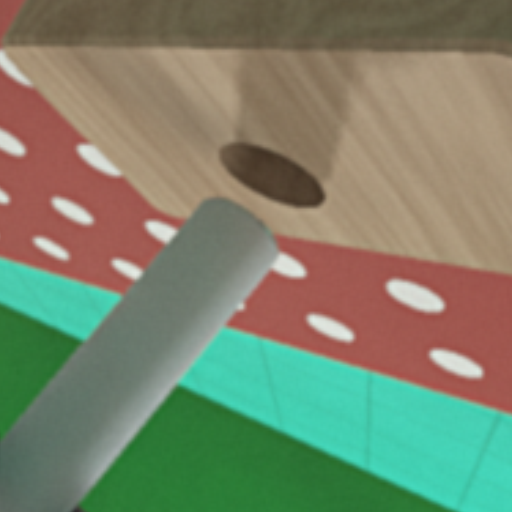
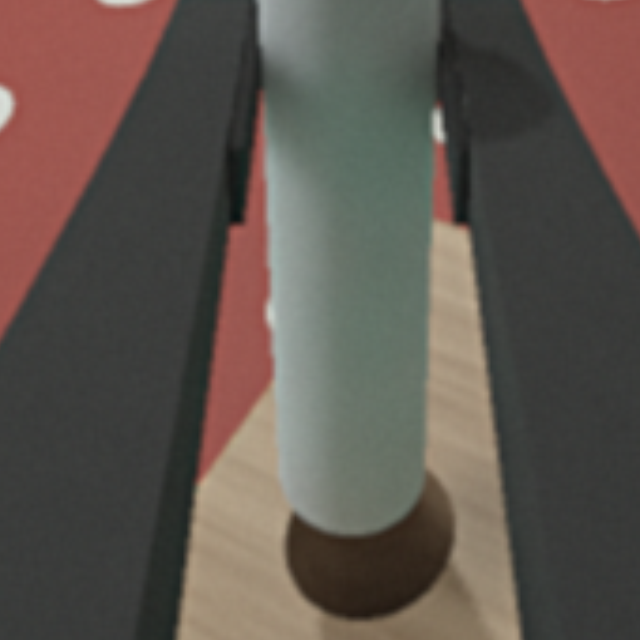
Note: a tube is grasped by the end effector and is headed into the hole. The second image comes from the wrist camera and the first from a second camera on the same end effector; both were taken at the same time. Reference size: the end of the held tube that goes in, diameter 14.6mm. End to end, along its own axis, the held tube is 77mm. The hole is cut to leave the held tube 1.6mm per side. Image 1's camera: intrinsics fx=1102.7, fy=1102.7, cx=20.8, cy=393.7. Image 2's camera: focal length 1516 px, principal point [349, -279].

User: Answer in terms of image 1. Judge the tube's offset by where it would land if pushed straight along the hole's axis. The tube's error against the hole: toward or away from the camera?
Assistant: Away

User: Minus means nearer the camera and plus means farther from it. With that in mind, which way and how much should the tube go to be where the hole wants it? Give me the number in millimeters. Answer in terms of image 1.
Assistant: -0.8 mm

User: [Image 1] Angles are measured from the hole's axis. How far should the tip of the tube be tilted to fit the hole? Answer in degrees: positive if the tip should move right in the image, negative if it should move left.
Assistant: -11°

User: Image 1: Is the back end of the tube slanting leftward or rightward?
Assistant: It slants leftward.

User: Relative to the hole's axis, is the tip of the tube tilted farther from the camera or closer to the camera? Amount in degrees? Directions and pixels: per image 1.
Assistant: farther, 2°

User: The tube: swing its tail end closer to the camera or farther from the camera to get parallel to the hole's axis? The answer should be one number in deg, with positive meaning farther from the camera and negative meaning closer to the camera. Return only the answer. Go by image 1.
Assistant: 2
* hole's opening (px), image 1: [271, 176]
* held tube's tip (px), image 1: [243, 226]
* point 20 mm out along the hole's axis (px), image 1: [210, 288]
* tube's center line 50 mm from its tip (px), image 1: [35, 477]
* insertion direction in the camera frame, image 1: [0.48, -0.87, 0.12]
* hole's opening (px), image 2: [369, 533]
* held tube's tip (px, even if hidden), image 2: [352, 472]
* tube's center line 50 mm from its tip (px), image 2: [349, 86]
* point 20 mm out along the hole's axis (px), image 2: [329, 406]
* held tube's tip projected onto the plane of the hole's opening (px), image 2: [369, 525]
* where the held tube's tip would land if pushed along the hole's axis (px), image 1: [269, 177]
